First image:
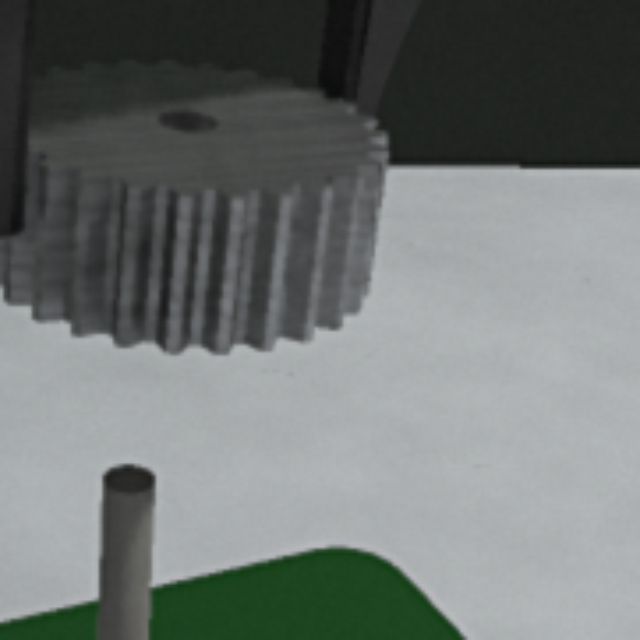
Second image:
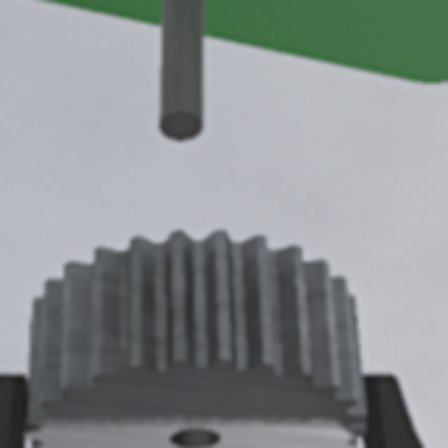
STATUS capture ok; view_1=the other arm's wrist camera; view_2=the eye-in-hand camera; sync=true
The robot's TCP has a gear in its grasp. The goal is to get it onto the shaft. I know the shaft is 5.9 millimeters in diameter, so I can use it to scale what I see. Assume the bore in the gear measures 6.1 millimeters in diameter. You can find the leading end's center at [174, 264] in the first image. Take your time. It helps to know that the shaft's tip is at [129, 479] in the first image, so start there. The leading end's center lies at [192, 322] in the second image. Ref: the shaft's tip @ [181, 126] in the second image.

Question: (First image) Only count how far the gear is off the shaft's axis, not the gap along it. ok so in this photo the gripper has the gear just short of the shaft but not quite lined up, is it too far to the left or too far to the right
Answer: too far to the right
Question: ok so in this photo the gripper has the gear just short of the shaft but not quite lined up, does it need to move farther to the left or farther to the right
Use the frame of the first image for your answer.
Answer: farther to the left
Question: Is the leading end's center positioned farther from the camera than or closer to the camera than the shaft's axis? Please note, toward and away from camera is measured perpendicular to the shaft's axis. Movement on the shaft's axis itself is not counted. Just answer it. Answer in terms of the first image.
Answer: closer
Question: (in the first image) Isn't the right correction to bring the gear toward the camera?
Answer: No
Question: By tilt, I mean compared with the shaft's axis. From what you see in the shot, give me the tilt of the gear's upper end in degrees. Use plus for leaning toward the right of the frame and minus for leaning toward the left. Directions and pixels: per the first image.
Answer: 2°
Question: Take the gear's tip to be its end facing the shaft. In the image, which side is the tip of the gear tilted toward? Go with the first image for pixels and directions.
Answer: Left
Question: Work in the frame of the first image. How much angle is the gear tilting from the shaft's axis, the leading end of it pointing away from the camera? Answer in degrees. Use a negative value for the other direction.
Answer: 0
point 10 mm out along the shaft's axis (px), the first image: [132, 400]
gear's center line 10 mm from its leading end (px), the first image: [182, 174]
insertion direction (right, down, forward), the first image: [-0.05, 0.91, 0.41]
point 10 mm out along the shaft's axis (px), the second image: [180, 189]
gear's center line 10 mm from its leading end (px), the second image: [194, 395]
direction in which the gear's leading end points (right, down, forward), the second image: [0.00, -0.92, 0.39]
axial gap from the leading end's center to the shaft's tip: 27.1 mm
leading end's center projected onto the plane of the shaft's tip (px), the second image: [194, 146]
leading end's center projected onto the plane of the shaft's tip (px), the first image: [163, 489]
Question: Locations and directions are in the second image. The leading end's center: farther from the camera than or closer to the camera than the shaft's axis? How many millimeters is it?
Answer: 3.8 mm farther
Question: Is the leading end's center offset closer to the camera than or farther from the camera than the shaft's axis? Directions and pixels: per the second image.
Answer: farther
